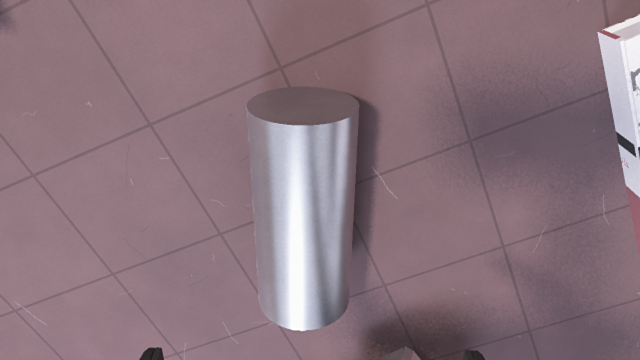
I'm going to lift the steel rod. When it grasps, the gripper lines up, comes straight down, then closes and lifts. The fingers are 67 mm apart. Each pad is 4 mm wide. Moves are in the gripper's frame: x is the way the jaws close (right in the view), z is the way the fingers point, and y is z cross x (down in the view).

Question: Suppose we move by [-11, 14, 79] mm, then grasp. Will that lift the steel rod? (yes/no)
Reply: yes

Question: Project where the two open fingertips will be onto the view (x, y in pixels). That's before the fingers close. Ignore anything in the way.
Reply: [196, 213] and [374, 215]

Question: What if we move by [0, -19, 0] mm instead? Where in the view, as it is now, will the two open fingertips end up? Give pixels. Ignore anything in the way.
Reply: [150, 287] and [477, 290]

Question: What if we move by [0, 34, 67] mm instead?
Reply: [225, 276] and [403, 278]

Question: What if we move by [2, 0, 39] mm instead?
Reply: [205, 248] and [434, 251]

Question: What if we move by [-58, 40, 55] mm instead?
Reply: [59, 309] and [246, 311]
